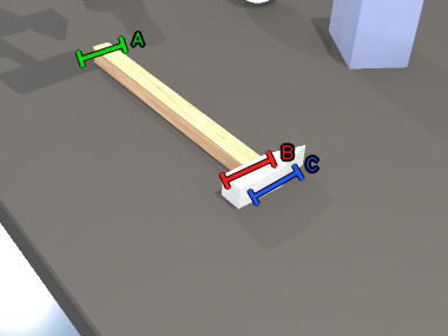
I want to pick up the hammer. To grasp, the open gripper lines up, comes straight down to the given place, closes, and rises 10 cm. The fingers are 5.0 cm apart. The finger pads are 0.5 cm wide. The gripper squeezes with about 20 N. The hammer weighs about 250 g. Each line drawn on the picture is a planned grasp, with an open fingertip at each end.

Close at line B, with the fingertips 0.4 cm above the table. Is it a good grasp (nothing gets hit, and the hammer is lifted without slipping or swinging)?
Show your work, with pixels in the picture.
Open fingertips: (224, 180) and (271, 159)
Way in: clear.
The fingers overlap it by 1.2 cm from their tips.
Width at the pads: 1.8 cm
Once gripped, the pads press on it head-on.
Weight: about 250 g
Center of mass: (245, 163), 0.3 cm horizontally from the middle of where it's gripped
The pads can hold that.
Answer: Yes
